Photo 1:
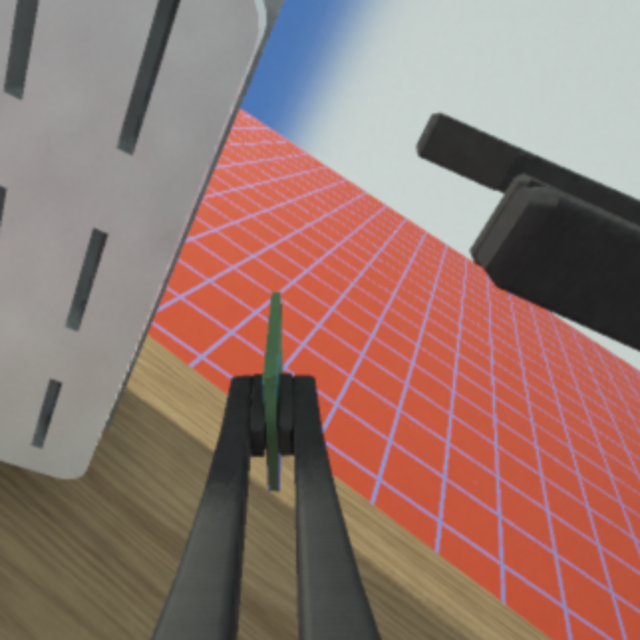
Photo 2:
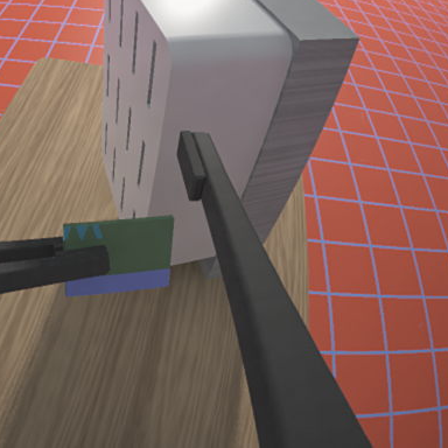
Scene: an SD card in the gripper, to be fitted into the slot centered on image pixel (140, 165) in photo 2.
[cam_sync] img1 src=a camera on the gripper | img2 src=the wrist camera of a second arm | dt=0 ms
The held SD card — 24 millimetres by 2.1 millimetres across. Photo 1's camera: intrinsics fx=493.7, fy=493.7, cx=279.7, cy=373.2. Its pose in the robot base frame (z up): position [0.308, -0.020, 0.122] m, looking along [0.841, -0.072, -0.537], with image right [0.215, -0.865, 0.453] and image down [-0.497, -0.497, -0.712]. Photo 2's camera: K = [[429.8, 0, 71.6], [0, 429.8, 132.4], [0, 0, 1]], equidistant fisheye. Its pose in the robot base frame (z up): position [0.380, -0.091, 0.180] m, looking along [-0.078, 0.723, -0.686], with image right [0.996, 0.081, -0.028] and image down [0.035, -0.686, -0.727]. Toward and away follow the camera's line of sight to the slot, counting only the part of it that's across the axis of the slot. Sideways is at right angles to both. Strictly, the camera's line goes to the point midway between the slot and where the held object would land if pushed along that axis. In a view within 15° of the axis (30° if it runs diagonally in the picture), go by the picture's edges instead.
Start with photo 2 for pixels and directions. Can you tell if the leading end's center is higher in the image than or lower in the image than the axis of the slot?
Lower
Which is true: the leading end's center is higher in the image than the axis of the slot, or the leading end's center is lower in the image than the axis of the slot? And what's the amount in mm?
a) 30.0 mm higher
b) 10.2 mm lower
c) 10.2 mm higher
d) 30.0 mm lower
d
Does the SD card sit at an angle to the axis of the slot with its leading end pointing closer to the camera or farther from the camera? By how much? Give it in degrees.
Farther, 1°
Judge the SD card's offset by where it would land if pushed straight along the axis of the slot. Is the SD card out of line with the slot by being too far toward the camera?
Yes
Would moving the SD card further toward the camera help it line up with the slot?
No
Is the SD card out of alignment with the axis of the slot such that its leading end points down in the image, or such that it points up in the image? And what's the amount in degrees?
Down, 4°
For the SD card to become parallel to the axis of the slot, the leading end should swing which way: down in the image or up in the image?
Up
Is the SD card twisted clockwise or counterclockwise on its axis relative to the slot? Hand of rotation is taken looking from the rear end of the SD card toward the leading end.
Counterclockwise
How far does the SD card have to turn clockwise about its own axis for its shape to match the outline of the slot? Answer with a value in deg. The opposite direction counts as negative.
28
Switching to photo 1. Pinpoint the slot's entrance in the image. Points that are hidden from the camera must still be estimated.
(85, 283)
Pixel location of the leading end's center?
(277, 343)
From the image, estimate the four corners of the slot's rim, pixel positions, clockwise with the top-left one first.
(93, 227), (108, 234), (78, 332), (64, 326)
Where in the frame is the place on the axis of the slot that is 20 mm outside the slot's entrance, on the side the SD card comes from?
(47, 335)
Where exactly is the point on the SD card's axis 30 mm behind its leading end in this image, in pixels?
(272, 431)
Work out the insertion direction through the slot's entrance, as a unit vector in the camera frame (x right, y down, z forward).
[0.01, -0.60, 0.80]
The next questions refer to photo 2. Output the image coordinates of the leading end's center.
(170, 251)
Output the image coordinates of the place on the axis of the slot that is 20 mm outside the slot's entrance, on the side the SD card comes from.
(87, 173)
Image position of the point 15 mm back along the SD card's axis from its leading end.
(122, 257)
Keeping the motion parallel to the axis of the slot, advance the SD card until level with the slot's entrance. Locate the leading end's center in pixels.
(177, 250)
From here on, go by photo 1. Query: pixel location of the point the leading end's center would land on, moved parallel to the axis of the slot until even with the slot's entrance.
(277, 338)
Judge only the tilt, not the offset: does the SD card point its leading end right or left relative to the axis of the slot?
Right
